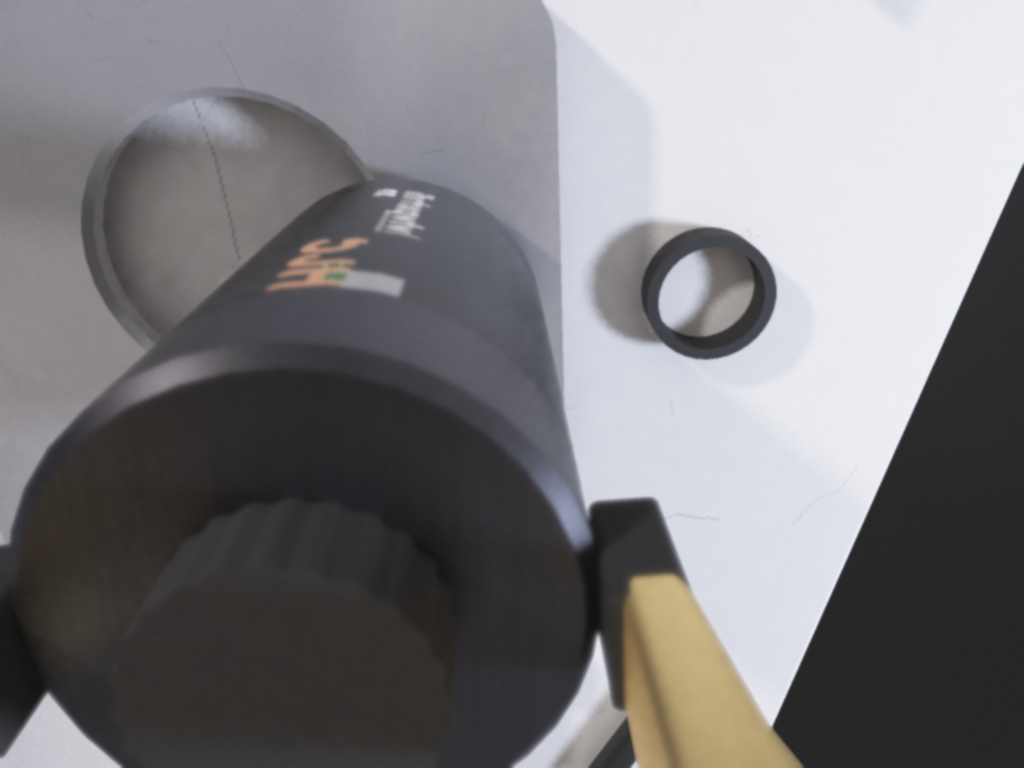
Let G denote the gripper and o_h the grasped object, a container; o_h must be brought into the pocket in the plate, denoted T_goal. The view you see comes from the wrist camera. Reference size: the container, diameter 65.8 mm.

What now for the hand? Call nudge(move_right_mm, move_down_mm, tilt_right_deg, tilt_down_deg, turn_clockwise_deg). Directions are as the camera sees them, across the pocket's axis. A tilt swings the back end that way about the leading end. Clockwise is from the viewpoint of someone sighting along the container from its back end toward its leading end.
nudge(-37.3, -15.5, 0, 1, 0)
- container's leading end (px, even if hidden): [402, 318]
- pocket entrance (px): [240, 250]
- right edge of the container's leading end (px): [532, 317]
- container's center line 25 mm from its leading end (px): [390, 355]
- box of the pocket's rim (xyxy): [90, 97, 386, 383]
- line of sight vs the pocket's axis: 22°
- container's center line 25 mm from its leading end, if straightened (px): [390, 357]
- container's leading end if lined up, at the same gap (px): [234, 255]
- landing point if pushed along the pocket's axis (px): [404, 311]
